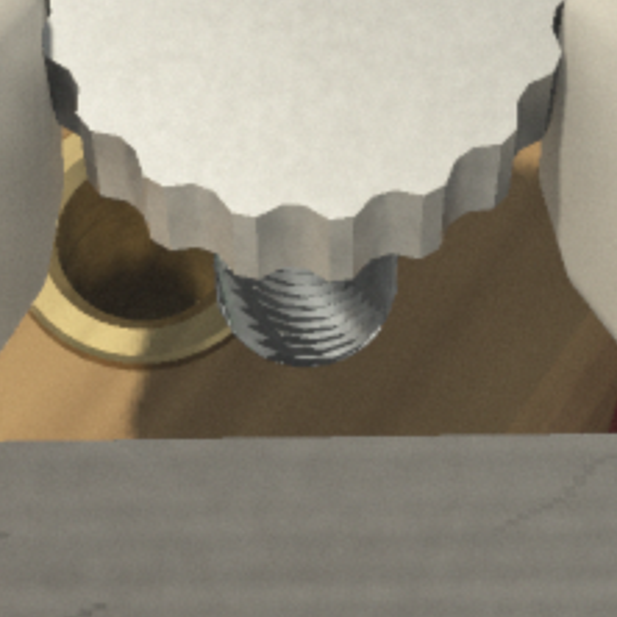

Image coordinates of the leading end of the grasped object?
(305, 287)
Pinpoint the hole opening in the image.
(143, 231)
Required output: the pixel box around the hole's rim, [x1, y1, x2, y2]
[55, 151, 232, 314]
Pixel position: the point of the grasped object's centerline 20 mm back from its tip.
(304, 160)
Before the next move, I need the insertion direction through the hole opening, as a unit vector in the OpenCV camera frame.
[0.01, 0.50, 0.87]
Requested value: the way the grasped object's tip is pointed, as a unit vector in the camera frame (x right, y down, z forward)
[0.02, 0.49, 0.87]
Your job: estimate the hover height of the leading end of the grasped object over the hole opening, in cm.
0.88
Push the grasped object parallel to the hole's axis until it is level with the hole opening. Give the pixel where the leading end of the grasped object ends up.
(304, 338)
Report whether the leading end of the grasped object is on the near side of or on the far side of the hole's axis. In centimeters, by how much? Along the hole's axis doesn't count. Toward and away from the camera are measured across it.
0.84 cm to the near side
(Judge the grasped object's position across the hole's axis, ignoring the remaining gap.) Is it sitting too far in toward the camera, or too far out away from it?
Too far in toward the camera
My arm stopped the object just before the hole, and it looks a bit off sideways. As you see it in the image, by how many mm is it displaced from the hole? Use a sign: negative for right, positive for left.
-10.8 mm
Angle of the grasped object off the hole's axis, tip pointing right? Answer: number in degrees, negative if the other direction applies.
1
